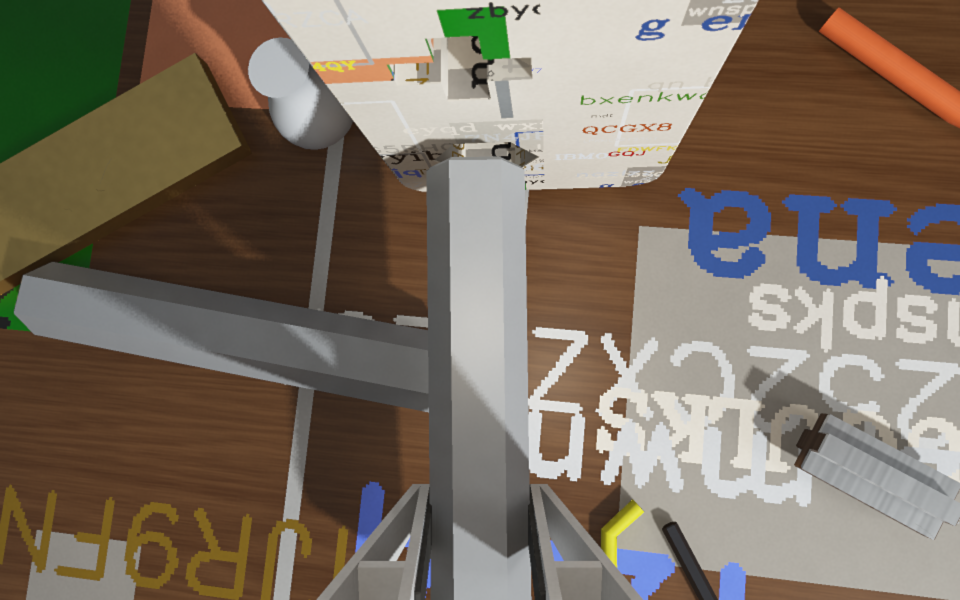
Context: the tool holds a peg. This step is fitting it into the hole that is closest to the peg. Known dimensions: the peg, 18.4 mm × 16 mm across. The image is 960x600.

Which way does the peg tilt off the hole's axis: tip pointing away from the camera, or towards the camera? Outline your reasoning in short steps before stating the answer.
If it were straight, the peg would be seen about 72° from end-on
It's seen about 77° from end-on
Its tail end leans 77 - 72 = 5° away from the camera, so its tip points towards the camera
Final answer: towards
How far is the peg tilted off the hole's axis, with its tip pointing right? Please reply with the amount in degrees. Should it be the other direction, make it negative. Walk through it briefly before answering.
Tip at (475, 166)
50 mm back along its center line: (478, 434)
If it were straight, that would be at (476, 436)
The difference has a component of 2.2 px right
At about 5.49 px/mm, that's 2.2 / 5.49 = 0.4 mm
Its tail end leans asin(0.4 / 50) = 0° that way
Final answer: 0
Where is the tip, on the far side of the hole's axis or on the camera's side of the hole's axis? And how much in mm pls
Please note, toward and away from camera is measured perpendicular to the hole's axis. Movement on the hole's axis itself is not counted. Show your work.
Tip at (475, 166), hole at (486, 158)
Gap along the axis ≈ 4.2 mm
Pushed straight in, it lands at (475, 144)
Its miss has a component of 14.1 px towards the camera
Scale that way ≈ 1.7 px/mm
Offset = 14.1 / 1.7 = 8.3 mm
Final answer: camera's side, 8.3 mm
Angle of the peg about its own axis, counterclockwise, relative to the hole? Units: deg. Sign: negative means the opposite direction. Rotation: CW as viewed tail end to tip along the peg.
-6
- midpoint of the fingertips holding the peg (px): (480, 500)
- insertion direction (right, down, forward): [0.00, -0.99, 0.11]
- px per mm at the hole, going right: 5.0
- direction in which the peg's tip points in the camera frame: [-0.01, -1.00, 0.04]
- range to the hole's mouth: 13.9 cm
